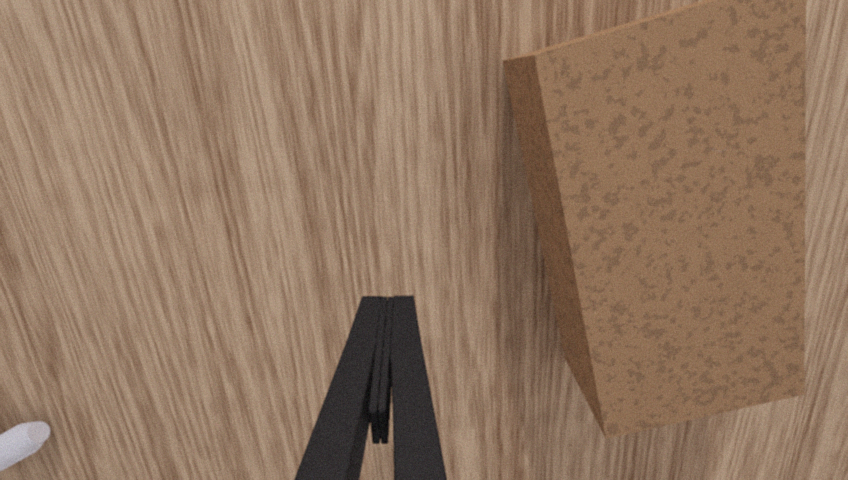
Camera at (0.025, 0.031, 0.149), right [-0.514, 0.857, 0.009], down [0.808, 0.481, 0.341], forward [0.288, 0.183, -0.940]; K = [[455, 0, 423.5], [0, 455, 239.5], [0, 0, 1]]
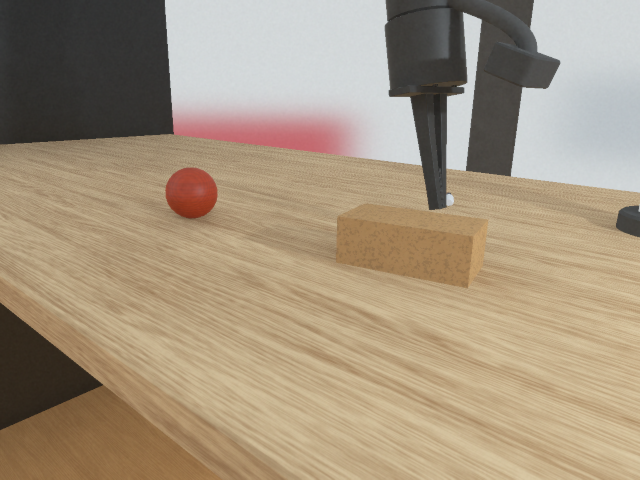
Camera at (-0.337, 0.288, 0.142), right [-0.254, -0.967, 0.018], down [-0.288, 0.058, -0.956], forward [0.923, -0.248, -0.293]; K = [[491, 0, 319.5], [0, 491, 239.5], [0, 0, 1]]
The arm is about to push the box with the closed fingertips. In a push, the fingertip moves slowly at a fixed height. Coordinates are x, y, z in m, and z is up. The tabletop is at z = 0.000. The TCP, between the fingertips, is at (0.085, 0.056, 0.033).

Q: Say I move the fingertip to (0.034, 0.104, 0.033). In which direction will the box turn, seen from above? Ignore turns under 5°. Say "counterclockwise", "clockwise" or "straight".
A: straight

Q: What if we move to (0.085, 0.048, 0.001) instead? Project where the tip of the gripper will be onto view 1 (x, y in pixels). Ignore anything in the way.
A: (374, 256)

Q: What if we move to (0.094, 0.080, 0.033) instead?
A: (441, 370)

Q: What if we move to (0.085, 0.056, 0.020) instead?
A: (391, 291)

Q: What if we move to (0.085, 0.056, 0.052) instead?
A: (383, 349)

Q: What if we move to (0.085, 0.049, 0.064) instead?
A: (350, 365)

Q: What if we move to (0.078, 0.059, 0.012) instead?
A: (411, 268)

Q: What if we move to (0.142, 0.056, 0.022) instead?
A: (309, 421)
